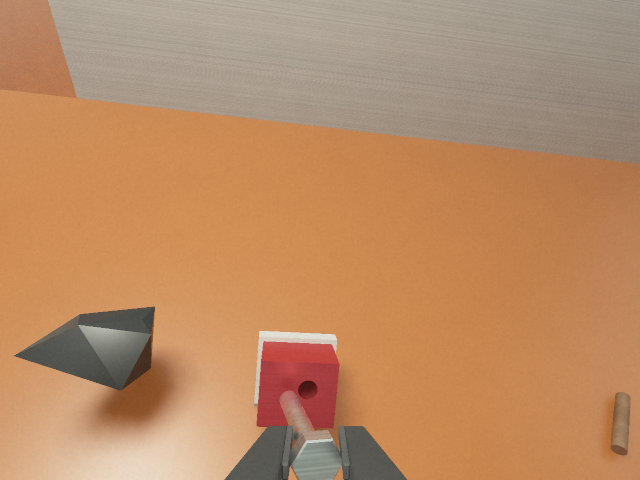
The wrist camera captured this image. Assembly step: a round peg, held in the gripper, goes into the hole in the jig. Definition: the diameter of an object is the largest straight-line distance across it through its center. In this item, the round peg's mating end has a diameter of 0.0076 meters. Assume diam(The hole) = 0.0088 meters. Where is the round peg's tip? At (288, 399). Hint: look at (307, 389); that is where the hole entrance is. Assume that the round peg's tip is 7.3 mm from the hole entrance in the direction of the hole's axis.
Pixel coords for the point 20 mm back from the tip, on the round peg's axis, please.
(298, 422)
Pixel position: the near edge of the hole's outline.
(306, 380)
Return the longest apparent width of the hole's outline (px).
20
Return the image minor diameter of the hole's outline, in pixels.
18
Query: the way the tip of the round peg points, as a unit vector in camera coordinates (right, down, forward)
[-0.27, -0.02, 0.96]
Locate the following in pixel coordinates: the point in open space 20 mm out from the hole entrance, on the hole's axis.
(311, 415)
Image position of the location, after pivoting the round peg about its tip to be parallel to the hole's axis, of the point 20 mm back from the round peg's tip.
(289, 427)
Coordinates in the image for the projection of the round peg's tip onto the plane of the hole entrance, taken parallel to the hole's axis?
(288, 391)
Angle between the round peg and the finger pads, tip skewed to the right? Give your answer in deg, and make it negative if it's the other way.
-15
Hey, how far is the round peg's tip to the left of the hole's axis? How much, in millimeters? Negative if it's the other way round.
8.8
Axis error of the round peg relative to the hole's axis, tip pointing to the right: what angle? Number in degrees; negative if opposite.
-10
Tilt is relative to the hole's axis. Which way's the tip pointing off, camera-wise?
Away from the camera.
